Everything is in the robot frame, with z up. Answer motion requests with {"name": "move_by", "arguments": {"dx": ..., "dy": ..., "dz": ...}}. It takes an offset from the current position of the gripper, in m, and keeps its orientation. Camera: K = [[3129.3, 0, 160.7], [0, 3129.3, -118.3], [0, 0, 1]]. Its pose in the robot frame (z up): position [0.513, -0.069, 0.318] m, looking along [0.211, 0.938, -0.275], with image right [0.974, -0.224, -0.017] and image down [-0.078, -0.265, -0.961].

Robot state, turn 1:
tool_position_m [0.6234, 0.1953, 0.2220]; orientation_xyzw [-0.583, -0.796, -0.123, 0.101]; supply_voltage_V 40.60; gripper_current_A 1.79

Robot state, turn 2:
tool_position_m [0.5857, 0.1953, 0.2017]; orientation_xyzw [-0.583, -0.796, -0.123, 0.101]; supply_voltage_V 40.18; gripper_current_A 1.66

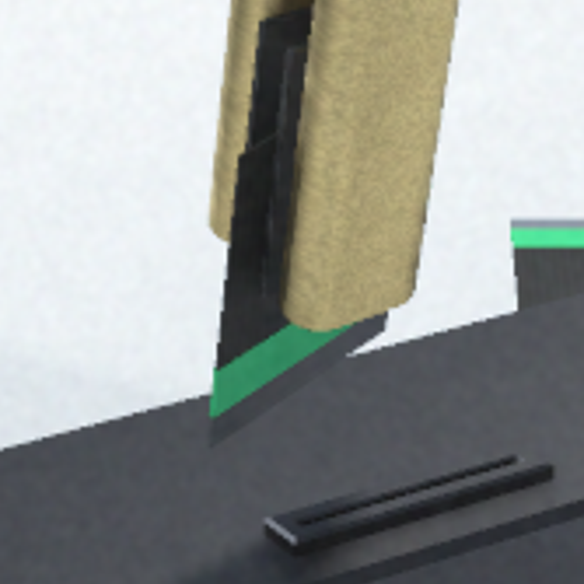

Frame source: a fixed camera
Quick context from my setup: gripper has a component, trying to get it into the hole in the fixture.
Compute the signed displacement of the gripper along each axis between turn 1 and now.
[-0.0377, 0.0000, -0.0203]
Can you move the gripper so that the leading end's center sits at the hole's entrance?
{"name": "move_by", "arguments": {"dx": 0.0102, "dy": -0.0045, "dz": -0.0101}}
